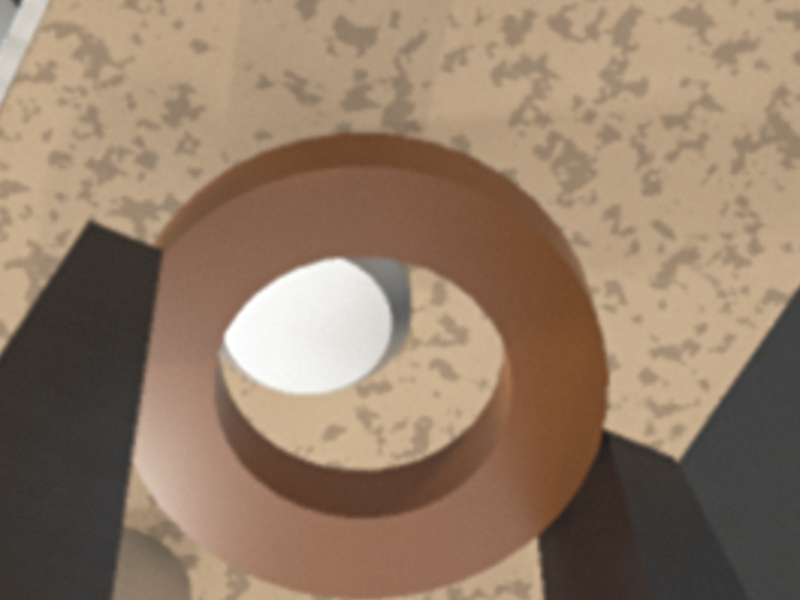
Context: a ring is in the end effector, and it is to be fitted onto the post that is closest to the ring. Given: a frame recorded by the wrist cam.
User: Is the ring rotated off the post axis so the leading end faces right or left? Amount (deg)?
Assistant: 0 degrees
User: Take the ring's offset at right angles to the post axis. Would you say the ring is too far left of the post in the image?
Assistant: No
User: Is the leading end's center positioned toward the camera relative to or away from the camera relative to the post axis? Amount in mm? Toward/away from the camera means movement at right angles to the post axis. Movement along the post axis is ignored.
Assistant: Toward, 5 mm
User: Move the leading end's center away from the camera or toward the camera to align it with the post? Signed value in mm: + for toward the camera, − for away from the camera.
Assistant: -5
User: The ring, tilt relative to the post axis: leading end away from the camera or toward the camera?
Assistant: Away
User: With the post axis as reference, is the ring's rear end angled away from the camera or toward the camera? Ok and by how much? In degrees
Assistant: Toward, 5 degrees
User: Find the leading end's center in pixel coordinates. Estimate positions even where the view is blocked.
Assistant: (361, 346)
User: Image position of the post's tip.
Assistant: (307, 324)
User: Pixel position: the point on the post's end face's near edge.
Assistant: (307, 253)
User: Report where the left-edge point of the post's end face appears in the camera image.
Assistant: (223, 323)
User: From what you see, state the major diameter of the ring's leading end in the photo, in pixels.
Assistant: 470 px
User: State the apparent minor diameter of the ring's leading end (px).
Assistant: 414 px
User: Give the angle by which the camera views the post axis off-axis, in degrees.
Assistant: 39 degrees
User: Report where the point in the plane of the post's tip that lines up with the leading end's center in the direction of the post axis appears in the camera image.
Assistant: (359, 281)
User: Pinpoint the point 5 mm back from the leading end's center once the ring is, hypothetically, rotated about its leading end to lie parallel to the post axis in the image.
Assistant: (362, 388)
